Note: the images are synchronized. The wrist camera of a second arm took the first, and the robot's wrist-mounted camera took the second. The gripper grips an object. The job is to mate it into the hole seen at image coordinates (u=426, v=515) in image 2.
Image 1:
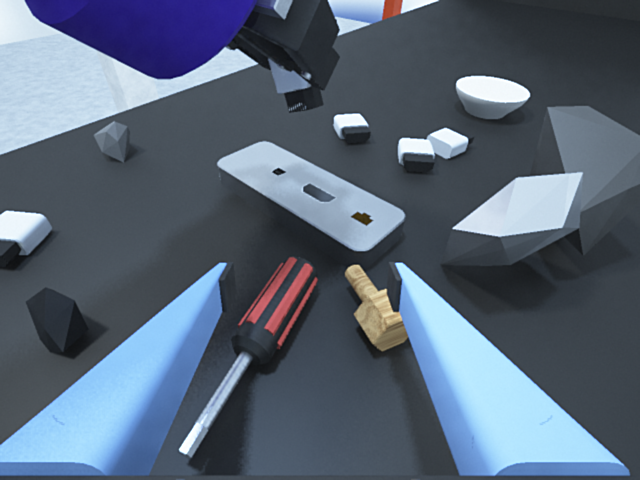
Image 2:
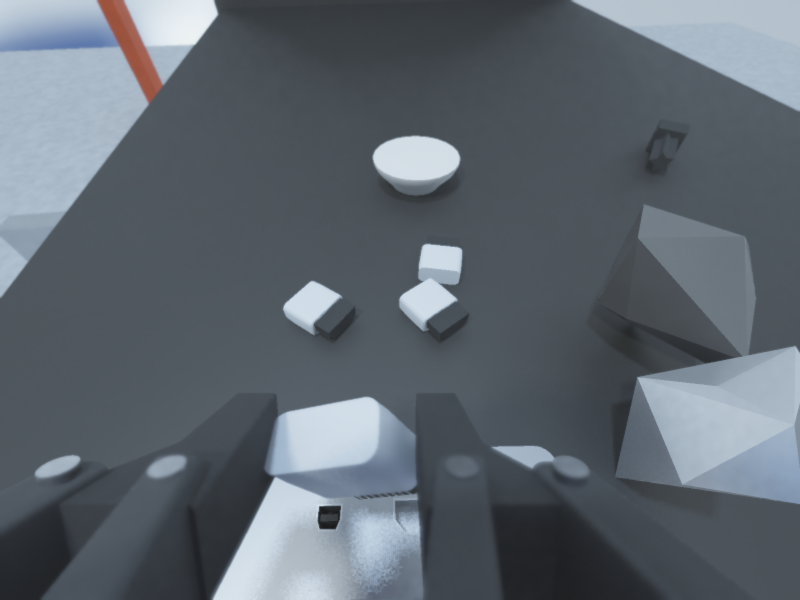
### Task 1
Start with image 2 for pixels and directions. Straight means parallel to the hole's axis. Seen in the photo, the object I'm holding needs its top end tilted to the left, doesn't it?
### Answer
No
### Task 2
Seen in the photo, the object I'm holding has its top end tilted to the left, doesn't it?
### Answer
Yes
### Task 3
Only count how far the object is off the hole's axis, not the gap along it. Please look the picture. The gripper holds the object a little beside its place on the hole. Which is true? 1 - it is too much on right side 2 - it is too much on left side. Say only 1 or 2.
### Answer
2
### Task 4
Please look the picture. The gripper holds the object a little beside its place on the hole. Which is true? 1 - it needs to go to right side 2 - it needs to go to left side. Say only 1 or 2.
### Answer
1
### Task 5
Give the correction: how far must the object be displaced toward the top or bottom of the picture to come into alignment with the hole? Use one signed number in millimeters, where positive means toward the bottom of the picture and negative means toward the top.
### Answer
+0.8 mm
